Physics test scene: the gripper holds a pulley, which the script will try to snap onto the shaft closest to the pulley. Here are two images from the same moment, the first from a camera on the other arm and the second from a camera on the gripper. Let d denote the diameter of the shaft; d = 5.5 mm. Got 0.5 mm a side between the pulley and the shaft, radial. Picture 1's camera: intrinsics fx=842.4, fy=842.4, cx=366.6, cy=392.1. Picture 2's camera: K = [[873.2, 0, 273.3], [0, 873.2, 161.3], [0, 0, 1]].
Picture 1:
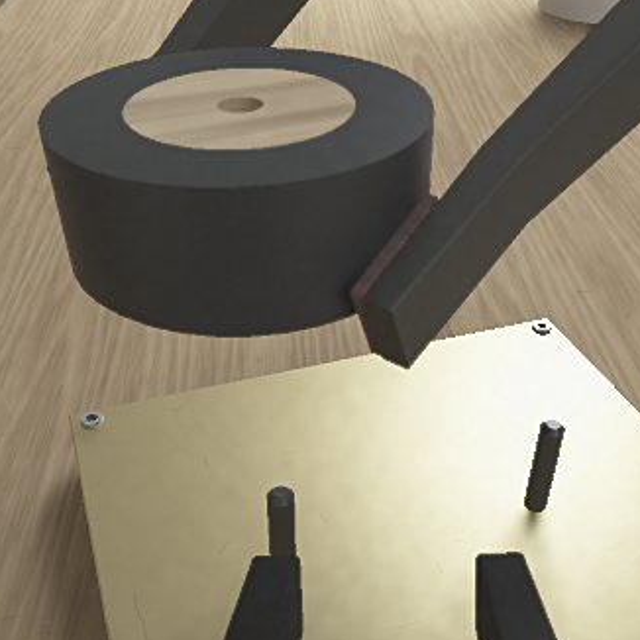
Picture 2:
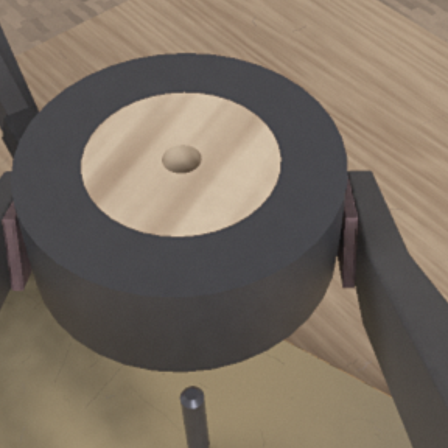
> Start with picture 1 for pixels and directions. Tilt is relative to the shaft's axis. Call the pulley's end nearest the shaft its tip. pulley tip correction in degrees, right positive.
-2

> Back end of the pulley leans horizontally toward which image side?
Left

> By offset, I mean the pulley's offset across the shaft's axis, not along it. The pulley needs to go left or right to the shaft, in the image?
Right

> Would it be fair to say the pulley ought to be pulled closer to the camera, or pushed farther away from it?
pulled
